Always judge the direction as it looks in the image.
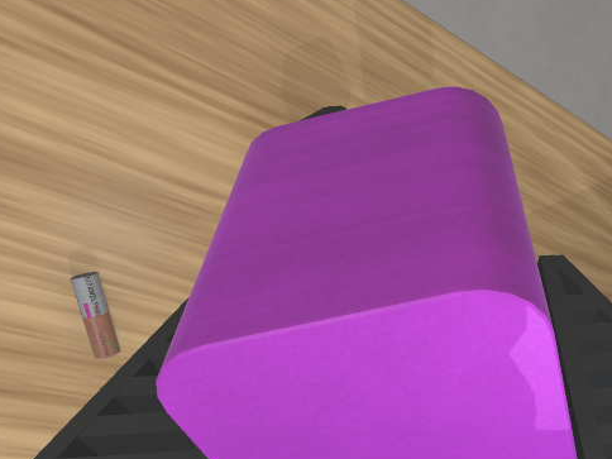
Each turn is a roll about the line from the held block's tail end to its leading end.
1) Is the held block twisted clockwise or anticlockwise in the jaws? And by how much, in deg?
15° anticlockwise
